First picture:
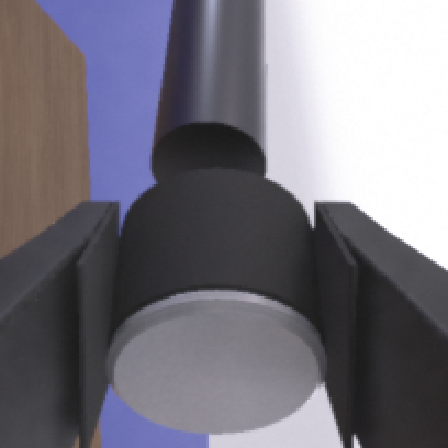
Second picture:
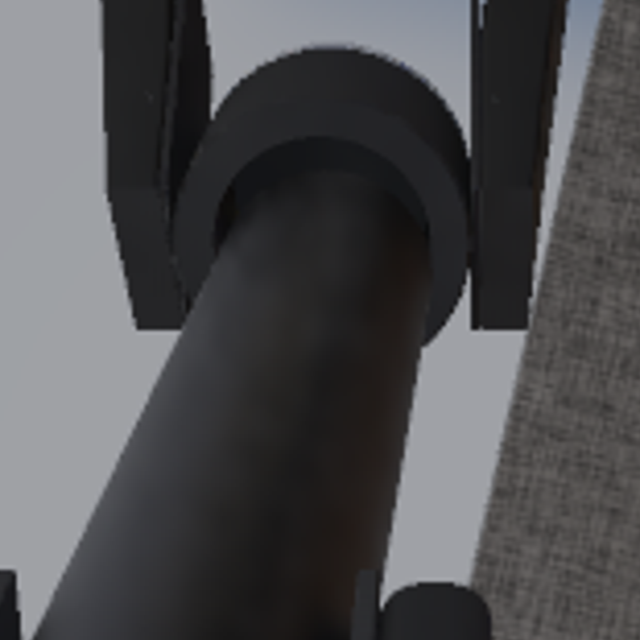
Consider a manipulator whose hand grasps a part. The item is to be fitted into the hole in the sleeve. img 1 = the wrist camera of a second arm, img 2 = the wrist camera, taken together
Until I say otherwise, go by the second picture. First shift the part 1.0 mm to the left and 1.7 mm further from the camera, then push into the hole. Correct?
Not yet. Tilt the part's back end 2° to the right, pivoting on its tip. Then make that move, and push it straight in.
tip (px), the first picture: (208, 166)
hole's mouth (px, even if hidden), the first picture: (216, 237)
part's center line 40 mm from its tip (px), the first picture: (218, 27)
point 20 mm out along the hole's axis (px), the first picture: (217, 147)
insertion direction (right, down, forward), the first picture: [0.01, 0.63, -0.77]
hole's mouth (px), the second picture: (322, 244)
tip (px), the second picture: (327, 274)
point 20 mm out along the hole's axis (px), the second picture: (308, 311)
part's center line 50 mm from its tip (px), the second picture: (255, 501)
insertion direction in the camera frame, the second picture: [0.00, -0.43, 0.90]
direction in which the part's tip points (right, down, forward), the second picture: [0.04, -0.43, 0.90]
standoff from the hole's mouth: 13.9 mm
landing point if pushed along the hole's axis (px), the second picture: (336, 229)
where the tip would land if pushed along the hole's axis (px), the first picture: (207, 230)
